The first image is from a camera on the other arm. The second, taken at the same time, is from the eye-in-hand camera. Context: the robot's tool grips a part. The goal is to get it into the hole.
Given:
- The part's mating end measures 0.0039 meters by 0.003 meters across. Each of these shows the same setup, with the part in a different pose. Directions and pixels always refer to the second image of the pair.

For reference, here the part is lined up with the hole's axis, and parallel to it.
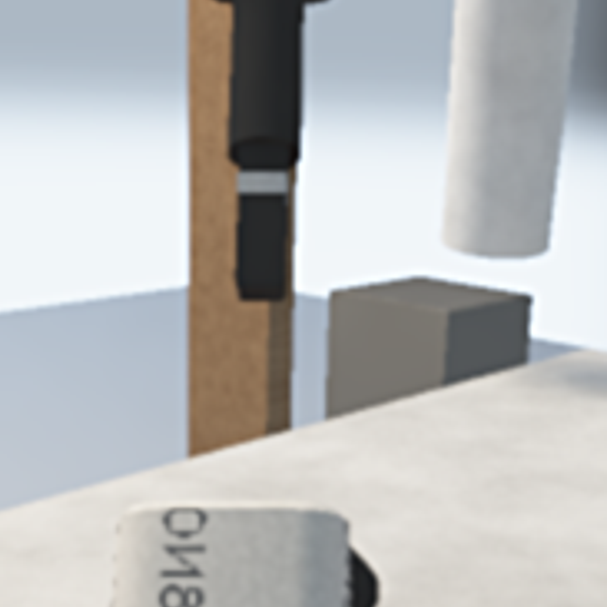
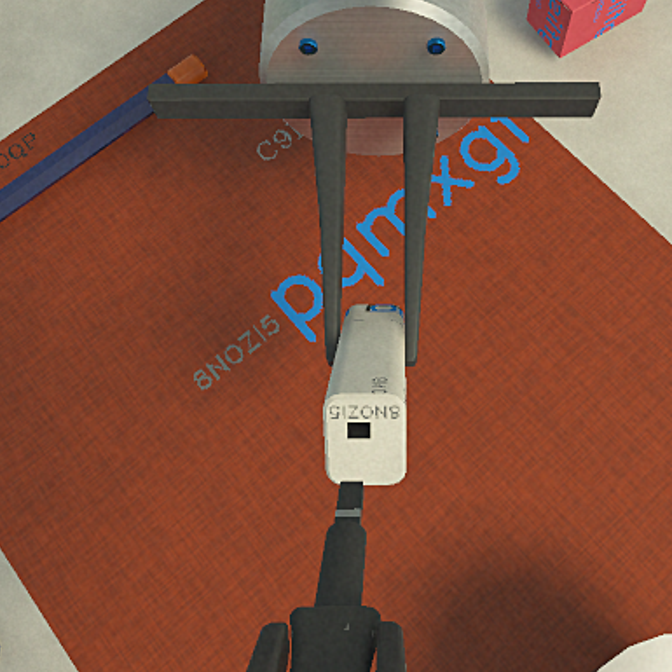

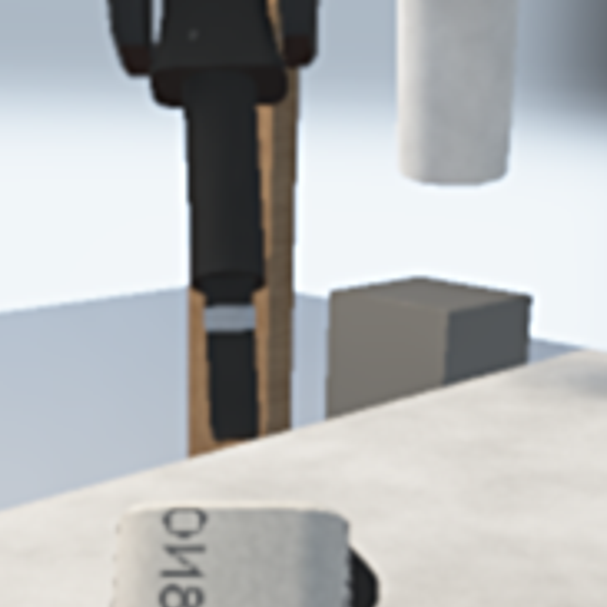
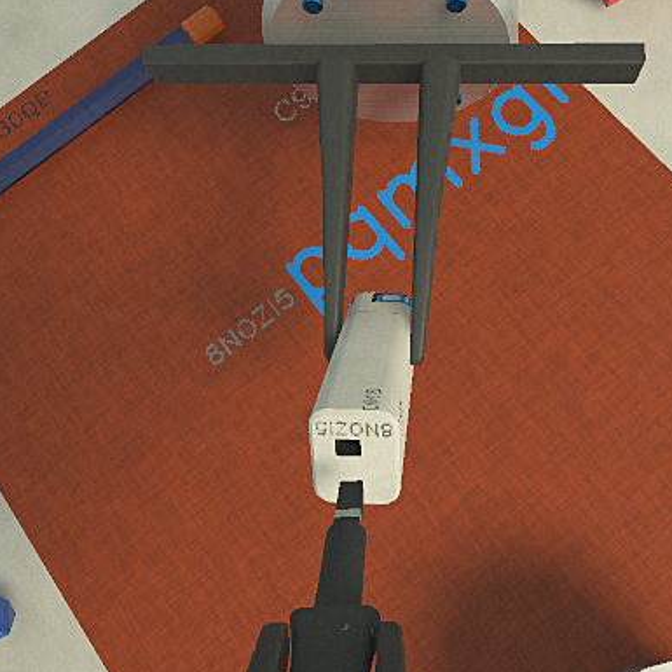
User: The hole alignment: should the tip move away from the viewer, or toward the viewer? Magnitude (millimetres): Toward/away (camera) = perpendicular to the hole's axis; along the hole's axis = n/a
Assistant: Toward, 1.7 mm

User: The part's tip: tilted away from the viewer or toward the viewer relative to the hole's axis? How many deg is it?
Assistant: Away, 5.3°

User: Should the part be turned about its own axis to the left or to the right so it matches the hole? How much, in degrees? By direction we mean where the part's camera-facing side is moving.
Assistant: Right, 2.8°

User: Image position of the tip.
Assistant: [352, 486]

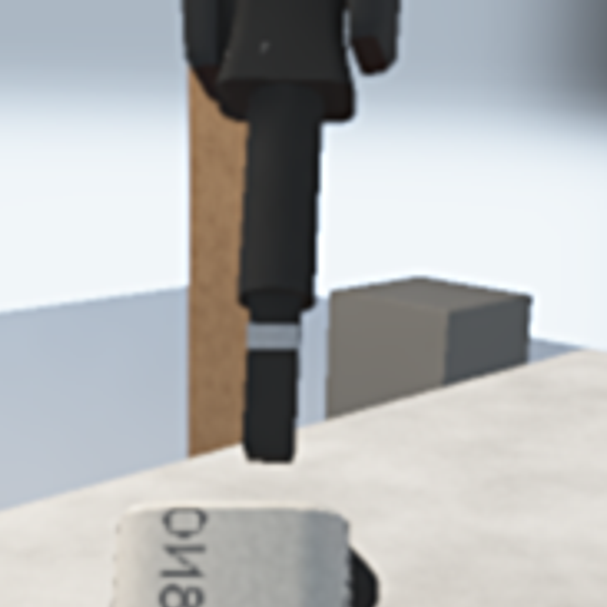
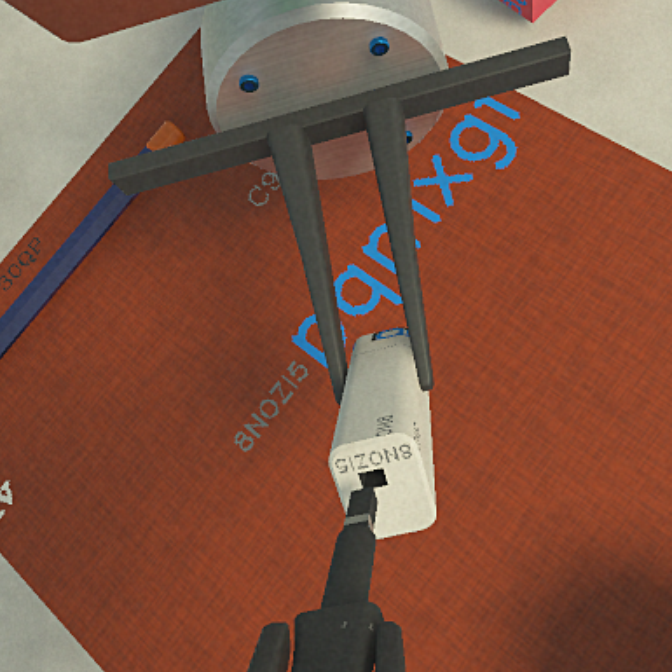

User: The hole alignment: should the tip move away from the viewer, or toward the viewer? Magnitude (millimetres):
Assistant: Away, 0.3 mm

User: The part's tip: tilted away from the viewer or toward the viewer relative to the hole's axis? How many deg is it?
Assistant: Away, 1.8°

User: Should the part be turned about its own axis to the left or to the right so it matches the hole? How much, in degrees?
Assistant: 0.0°

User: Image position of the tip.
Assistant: [365, 494]

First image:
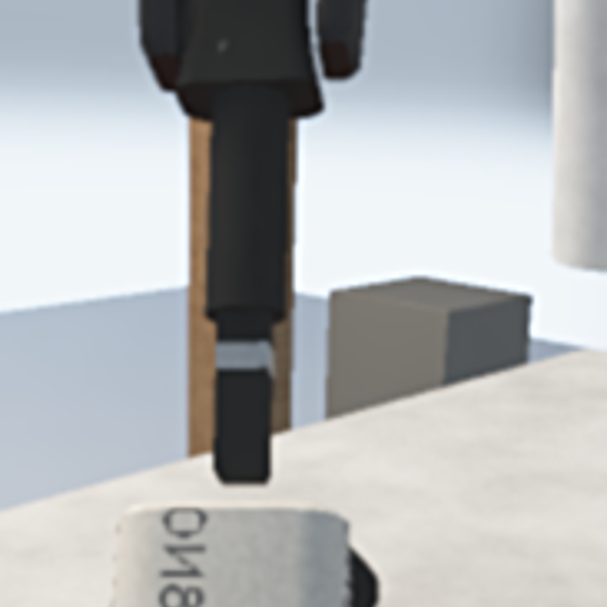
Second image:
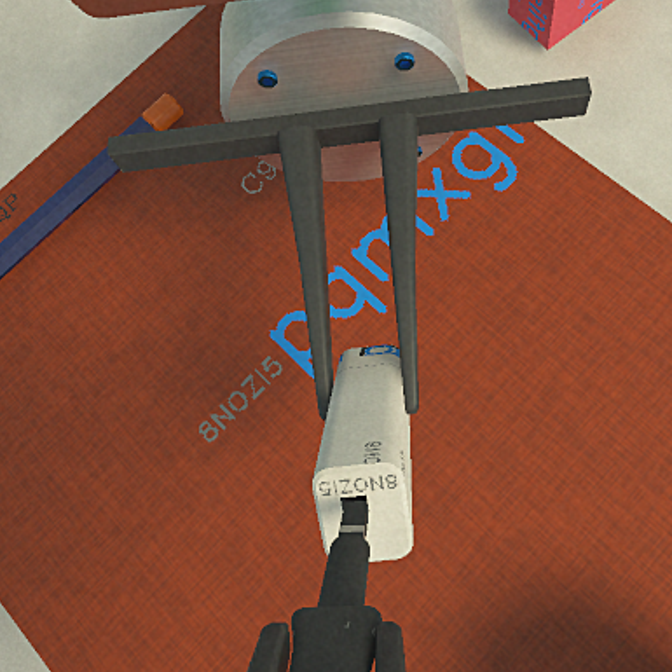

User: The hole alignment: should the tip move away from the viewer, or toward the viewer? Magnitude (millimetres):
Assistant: Away, 1.8 mm

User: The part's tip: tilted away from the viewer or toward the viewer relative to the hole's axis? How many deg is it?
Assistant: Away, 6.8°

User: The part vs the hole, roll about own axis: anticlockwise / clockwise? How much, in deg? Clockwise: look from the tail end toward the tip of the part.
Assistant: Clockwise, 4.1°

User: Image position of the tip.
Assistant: [357, 507]

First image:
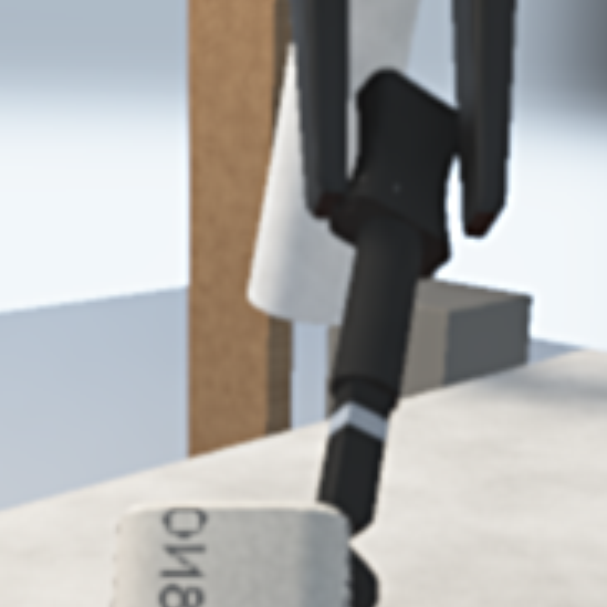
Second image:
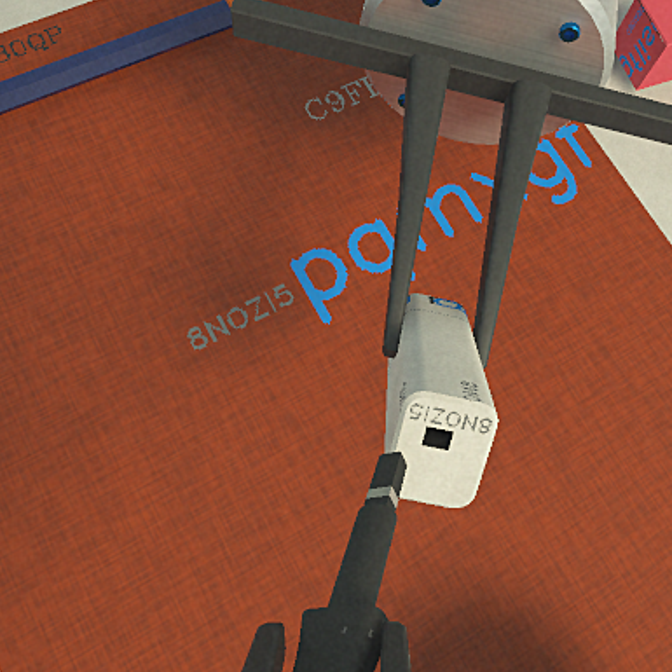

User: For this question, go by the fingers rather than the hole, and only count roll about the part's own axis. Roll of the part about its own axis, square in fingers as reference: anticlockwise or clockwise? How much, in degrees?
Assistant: Anticlockwise, 20.7°

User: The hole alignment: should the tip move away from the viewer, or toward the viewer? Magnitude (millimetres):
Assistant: Toward, 2.4 mm

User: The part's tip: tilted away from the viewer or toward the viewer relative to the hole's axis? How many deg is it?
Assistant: Toward, 11.3°

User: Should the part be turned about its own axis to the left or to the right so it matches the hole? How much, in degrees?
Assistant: Right, 33.0°

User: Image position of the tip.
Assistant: [394, 458]
